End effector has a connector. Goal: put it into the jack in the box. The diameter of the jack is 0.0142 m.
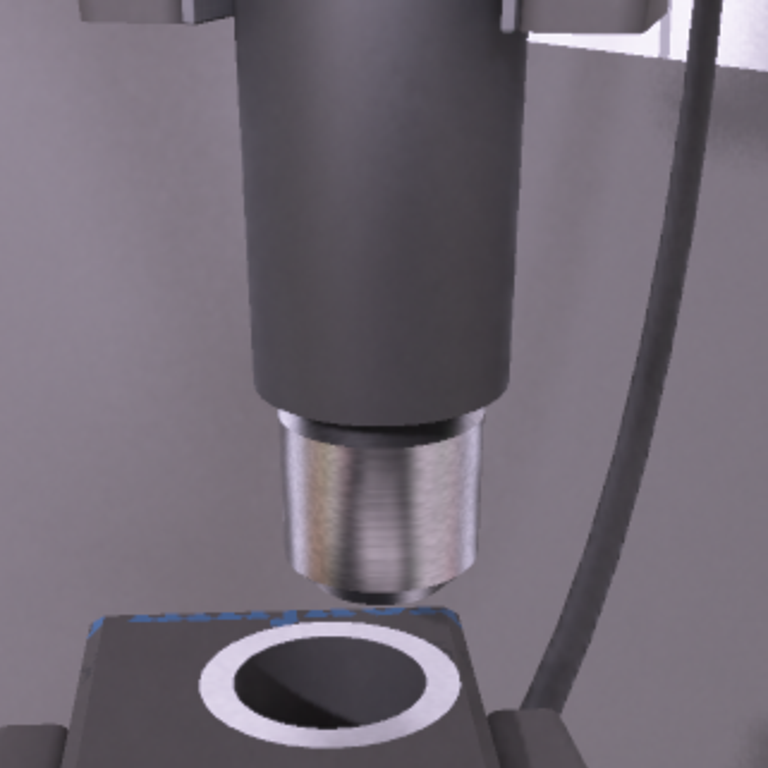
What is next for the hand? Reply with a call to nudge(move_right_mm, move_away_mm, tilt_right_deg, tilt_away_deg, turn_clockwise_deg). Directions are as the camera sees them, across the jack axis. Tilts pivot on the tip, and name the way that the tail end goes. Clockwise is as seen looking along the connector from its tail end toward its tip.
nudge(-3.7, -1.8, 1, 2, 0)
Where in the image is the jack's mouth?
(329, 680)
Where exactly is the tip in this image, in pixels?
(380, 573)
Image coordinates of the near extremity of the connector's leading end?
(382, 605)
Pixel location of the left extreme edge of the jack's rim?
(233, 680)
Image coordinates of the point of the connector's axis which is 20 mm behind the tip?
(381, 283)
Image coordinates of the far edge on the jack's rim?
(331, 636)
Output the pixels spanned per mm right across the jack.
13.7
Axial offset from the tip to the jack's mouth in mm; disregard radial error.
8 mm
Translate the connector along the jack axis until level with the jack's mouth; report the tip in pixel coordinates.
(379, 668)
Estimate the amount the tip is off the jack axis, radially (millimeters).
4
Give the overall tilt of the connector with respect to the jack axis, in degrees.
2.4
